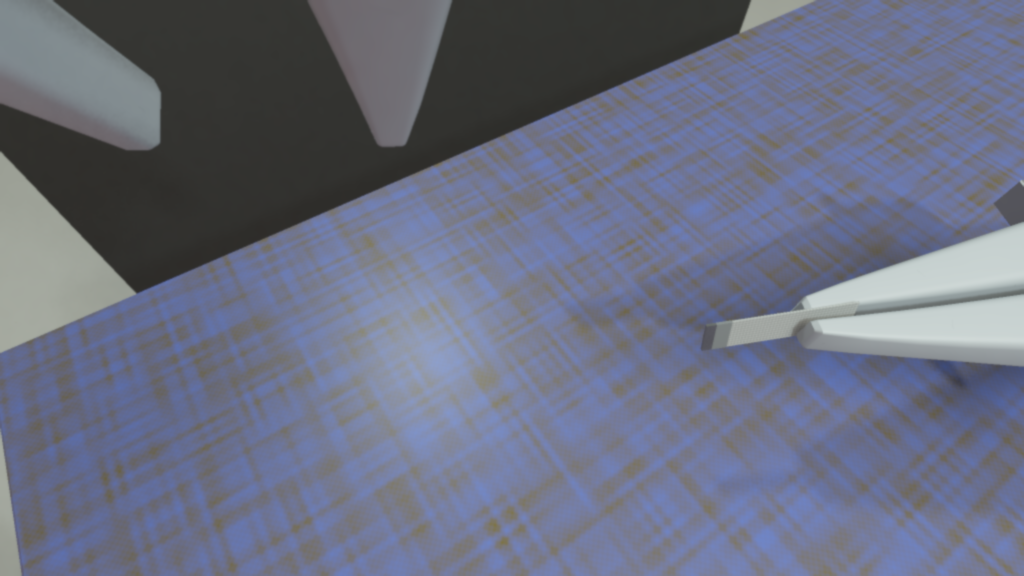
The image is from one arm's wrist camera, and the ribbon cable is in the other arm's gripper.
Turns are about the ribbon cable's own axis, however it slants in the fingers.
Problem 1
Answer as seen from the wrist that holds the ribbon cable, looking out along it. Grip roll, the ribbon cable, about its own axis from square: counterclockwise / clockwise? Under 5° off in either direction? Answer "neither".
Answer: Clockwise
